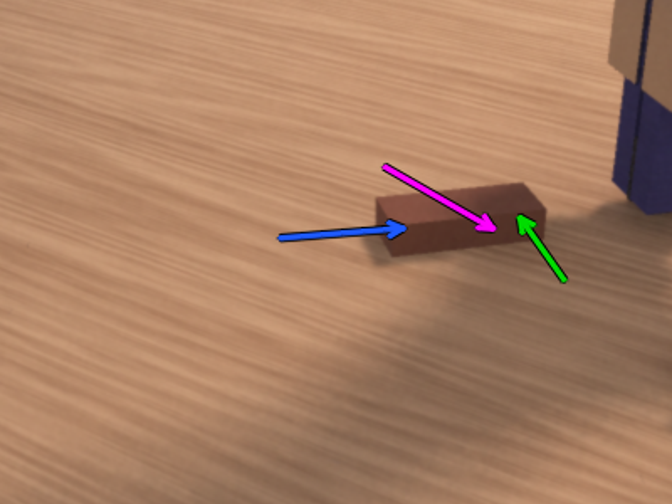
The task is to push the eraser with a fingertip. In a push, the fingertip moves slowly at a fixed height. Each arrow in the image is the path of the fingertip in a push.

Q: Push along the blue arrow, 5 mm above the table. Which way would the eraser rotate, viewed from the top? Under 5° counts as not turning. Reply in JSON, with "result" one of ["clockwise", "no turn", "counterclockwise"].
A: {"result": "no turn"}
